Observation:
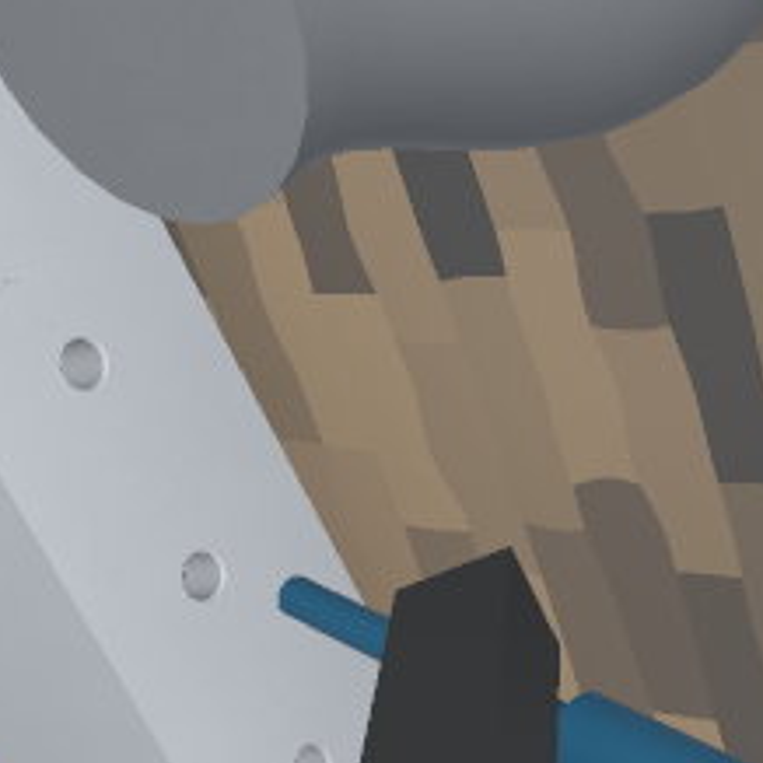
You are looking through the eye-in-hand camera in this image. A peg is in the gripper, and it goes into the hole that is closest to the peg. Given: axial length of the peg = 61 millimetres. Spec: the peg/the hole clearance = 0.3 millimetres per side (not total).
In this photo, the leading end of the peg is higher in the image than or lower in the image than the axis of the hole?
Lower
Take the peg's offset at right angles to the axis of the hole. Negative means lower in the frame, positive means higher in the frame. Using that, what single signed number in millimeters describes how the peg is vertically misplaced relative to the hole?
-2 mm
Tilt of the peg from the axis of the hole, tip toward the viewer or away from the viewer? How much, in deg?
1° away
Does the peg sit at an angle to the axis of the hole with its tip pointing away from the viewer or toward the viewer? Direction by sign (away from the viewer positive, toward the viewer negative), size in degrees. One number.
1
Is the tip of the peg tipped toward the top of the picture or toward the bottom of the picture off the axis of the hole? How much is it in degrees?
19° up
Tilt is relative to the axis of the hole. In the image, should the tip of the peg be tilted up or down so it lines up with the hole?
down
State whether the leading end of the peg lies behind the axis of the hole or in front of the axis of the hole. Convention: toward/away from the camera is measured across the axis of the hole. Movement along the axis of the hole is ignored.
Behind
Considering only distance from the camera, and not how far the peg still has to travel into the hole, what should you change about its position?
Move it closer to the camera
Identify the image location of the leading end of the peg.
(294, 595)
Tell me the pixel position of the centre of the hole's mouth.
(204, 575)
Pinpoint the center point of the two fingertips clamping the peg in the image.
(524, 706)
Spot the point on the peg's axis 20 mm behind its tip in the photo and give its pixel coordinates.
(430, 662)
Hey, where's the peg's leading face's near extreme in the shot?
(277, 596)
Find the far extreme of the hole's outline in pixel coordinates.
(222, 575)
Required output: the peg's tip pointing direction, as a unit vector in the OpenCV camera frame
[-0.72, -0.26, 0.65]
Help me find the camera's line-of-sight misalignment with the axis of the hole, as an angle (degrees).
38
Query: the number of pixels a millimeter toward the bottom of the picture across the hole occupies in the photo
9.8
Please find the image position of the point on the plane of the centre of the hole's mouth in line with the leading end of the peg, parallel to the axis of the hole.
(217, 598)
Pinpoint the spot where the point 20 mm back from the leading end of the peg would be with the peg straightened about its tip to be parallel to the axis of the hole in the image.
(438, 589)
